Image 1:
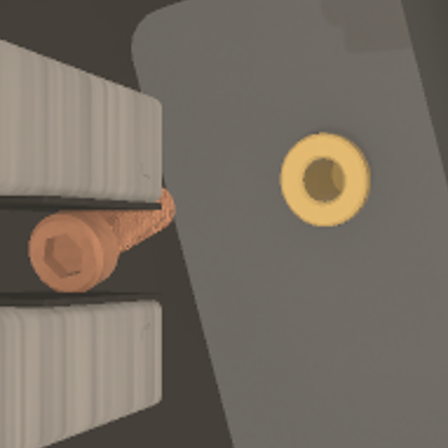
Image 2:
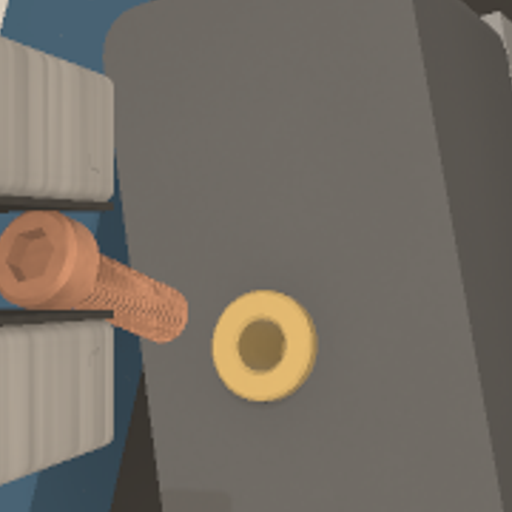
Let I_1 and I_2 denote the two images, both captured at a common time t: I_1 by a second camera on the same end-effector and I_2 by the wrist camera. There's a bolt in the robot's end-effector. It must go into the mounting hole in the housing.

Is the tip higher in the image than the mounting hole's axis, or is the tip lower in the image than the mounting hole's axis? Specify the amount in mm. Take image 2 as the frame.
higher, 1 mm
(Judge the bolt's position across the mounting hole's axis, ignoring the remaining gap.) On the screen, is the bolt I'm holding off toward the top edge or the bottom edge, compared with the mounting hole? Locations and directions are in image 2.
top
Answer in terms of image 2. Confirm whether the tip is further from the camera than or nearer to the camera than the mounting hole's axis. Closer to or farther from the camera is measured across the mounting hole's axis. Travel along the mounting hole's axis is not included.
nearer
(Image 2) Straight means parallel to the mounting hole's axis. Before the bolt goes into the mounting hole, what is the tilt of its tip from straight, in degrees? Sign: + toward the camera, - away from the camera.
+3°
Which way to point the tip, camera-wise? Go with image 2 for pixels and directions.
Away from the camera.
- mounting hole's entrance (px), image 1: (322, 180)
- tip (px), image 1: (154, 206)
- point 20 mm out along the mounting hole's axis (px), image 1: (261, 193)
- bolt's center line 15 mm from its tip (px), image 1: (88, 242)
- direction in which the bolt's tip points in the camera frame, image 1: [0.32, -0.26, 0.91]
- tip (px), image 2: (165, 315)
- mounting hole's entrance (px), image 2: (259, 344)
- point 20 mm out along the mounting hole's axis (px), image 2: (168, 329)
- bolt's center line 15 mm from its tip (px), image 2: (67, 271)
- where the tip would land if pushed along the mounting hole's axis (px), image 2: (318, 344)
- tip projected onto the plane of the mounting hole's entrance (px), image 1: (272, 183)
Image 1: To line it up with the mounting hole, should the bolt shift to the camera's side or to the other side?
the camera's side
